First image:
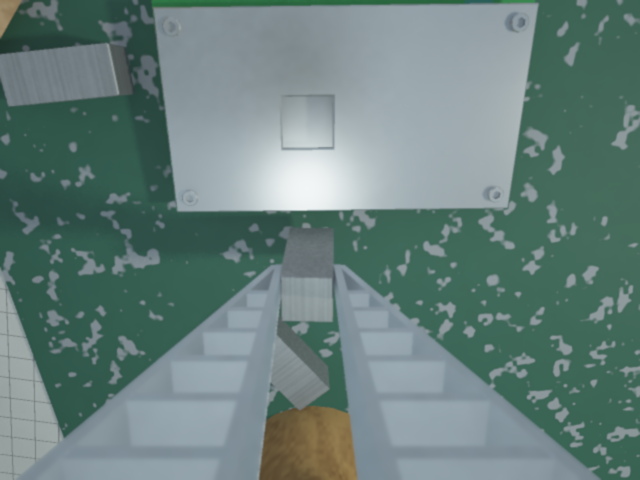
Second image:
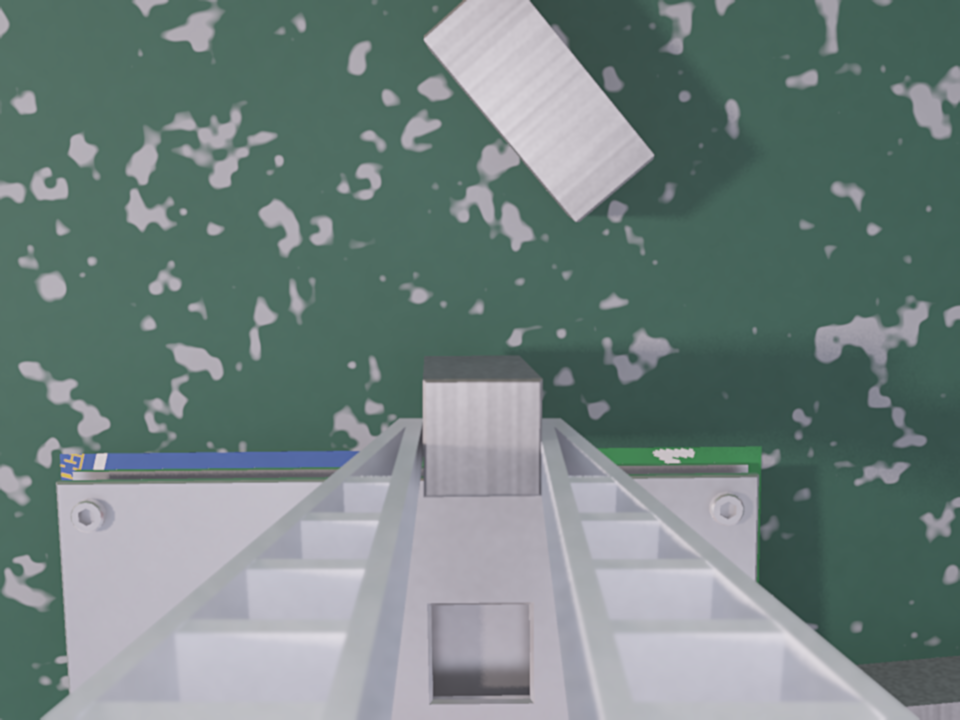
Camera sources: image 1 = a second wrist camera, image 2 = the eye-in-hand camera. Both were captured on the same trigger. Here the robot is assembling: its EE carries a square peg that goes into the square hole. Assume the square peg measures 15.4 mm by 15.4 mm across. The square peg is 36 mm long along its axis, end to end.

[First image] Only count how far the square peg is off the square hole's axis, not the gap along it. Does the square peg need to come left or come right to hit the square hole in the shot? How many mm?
Left, 1 mm
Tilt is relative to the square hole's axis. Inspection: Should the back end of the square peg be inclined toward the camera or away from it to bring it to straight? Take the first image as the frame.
The back end should be inclined 2° toward the camera.
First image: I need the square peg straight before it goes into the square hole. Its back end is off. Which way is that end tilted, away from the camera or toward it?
Away from the camera.
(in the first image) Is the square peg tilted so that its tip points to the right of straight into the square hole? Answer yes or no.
yes
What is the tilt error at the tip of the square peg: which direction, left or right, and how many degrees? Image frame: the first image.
Right, 3°
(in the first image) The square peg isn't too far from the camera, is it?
Yes, it is.
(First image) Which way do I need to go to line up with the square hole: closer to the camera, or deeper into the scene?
Closer to the camera.
